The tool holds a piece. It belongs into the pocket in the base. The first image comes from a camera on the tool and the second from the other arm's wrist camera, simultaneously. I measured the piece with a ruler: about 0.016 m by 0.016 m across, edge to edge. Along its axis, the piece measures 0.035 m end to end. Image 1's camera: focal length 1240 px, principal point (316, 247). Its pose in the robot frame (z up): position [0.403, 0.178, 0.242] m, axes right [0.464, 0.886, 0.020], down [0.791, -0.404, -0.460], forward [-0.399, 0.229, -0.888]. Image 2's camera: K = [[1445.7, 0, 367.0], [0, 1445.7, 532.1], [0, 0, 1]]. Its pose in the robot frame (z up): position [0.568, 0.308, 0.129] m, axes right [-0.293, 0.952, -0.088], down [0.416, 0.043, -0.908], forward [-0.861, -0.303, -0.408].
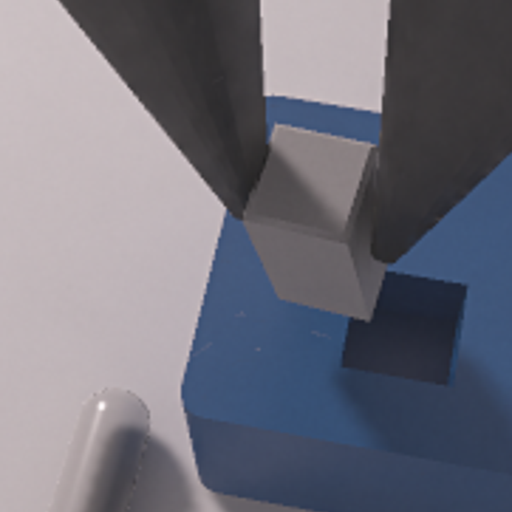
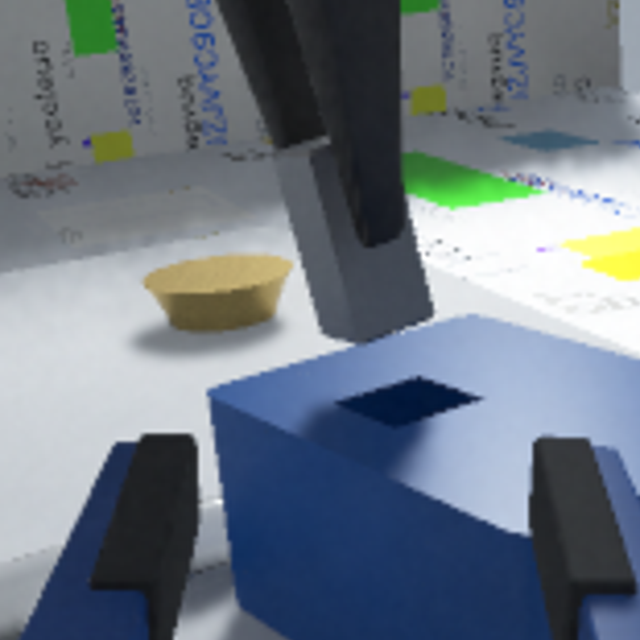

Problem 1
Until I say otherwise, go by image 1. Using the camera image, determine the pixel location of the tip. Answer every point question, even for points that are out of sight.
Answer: (338, 268)

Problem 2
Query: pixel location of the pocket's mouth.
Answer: (405, 325)

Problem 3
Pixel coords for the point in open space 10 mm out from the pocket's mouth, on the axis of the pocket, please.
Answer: (410, 300)

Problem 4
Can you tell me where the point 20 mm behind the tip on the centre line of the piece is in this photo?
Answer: (323, 221)

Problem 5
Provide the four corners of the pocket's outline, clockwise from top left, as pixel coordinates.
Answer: (359, 265), (468, 284), (453, 387), (339, 366)

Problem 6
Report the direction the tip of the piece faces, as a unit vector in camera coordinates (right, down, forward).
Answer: [0.13, 0.38, 0.91]

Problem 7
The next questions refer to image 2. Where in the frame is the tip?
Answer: (378, 329)

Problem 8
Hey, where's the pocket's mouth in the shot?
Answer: (407, 400)

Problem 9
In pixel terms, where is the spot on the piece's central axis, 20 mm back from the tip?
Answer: (350, 222)

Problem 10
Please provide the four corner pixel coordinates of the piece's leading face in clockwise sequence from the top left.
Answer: (328, 338), (393, 313), (429, 319), (362, 345)

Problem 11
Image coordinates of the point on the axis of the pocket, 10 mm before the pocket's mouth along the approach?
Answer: (403, 346)

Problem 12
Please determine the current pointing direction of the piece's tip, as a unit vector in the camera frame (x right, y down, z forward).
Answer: [0.25, 0.90, 0.35]

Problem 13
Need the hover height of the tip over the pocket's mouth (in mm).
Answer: 9.9 mm

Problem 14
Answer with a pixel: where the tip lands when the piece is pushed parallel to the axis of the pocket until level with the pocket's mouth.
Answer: (383, 380)

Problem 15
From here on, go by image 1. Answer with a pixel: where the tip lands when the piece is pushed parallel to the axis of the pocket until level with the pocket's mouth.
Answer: (336, 293)

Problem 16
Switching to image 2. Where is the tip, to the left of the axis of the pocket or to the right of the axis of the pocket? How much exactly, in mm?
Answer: Left, 4.2 mm

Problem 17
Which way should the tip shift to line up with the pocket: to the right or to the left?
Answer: Right

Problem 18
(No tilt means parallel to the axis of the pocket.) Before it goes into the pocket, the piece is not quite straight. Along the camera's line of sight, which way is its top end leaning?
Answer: Away from the camera

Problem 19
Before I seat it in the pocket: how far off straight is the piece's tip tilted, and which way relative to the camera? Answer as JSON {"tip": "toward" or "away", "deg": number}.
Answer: {"tip": "toward", "deg": 3}

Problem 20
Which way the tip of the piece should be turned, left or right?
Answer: It should be turned to the left.

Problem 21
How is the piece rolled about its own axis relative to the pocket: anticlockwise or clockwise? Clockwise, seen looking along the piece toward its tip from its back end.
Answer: Clockwise

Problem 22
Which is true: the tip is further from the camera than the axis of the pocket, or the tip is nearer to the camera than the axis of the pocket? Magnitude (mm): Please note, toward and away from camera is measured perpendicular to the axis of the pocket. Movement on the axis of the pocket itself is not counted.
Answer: Further, 12.6 mm

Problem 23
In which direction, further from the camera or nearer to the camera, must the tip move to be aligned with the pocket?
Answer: Nearer

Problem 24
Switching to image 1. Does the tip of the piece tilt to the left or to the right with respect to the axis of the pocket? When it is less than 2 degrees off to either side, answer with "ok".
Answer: Right
